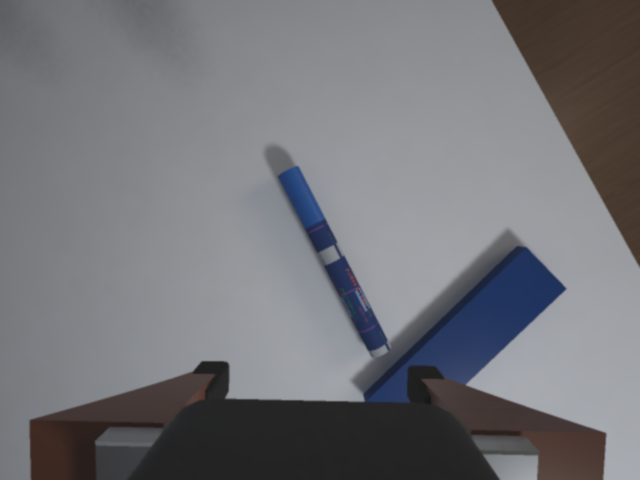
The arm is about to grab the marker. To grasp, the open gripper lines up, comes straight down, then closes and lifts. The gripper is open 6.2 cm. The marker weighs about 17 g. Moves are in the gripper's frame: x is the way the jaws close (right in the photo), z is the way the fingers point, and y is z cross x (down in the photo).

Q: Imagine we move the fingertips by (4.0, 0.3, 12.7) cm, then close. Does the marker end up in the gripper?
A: Yes.

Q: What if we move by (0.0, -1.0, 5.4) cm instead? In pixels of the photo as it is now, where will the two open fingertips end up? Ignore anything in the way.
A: (257, 311) and (381, 313)

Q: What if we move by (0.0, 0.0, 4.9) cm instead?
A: (255, 332) and (382, 335)
